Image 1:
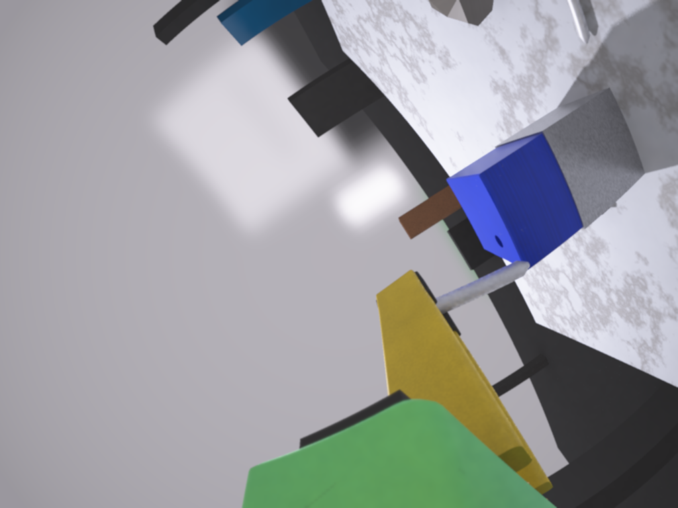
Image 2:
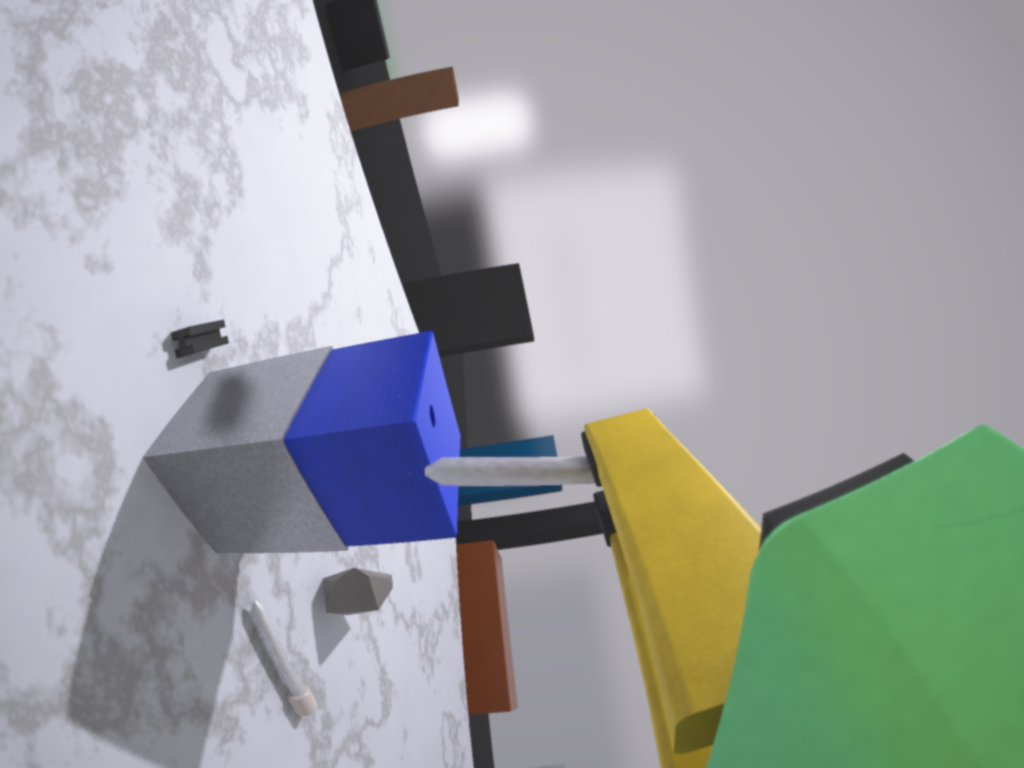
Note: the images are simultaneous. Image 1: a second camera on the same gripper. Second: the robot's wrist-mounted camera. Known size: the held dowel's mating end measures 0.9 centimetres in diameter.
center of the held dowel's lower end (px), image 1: (528, 264)
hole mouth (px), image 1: (498, 241)
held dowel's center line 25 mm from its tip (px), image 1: (489, 283)
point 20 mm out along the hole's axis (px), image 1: (474, 258)
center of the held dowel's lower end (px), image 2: (425, 471)
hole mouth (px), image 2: (432, 416)
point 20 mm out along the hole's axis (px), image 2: (482, 408)
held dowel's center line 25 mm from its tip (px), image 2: (504, 471)
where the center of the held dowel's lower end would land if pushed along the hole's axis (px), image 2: (419, 472)
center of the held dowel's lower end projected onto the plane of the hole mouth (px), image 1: (531, 262)

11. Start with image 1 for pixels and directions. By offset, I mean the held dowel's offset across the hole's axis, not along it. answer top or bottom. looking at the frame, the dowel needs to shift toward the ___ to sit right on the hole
top

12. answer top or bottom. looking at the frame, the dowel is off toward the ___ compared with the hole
bottom

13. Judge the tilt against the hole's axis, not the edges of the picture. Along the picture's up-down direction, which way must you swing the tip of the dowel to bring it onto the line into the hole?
Upward

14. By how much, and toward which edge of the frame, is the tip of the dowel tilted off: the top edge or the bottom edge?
8° toward the bottom edge

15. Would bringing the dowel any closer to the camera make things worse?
Yes

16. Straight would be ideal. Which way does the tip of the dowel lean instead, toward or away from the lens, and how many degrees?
Away from the lens, 5°

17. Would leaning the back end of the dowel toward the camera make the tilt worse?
Yes
